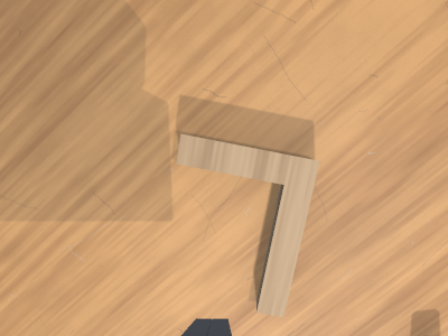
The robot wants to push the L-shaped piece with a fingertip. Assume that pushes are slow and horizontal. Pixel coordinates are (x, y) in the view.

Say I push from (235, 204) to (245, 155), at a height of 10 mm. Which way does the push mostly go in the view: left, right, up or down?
up

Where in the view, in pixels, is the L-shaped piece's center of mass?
(265, 207)

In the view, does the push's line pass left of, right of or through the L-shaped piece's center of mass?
Left of it

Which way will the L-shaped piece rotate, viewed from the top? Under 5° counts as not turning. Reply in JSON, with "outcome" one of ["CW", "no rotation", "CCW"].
{"outcome": "CW"}
